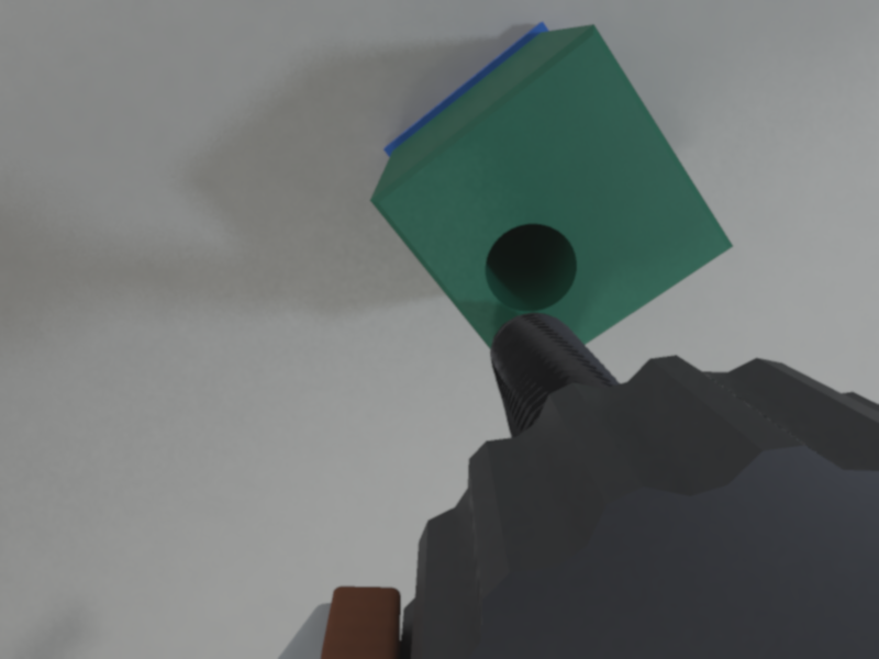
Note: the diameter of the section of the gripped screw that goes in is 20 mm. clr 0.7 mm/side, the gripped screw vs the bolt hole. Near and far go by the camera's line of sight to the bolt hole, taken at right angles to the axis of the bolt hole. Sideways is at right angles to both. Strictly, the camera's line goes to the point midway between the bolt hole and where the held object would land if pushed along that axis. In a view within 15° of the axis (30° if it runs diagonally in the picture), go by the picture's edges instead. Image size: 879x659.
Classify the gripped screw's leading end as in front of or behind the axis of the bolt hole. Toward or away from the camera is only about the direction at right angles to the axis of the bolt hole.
behind
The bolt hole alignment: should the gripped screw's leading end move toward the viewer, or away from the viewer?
toward
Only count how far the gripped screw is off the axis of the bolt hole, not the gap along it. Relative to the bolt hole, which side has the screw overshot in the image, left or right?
Left
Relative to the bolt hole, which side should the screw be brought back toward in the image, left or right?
Right
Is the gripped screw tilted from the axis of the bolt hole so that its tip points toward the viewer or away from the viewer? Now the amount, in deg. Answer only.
9.9° away
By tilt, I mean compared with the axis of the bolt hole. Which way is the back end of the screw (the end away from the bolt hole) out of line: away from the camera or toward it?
Toward it
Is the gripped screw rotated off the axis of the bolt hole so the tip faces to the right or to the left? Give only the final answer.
left
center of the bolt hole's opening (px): [530, 268]
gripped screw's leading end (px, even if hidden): [533, 353]
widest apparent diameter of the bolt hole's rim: 93 px
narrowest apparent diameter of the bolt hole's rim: 86 px
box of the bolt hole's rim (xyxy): [485, 223, 576, 311]
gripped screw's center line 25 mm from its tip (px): [550, 384]
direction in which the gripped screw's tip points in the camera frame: [0.00, -0.20, 0.98]
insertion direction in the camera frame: [0.00, -0.37, 0.93]
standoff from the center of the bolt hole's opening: 12.4 mm
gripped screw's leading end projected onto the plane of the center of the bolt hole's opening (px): [526, 333]
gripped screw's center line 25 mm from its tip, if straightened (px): [549, 406]
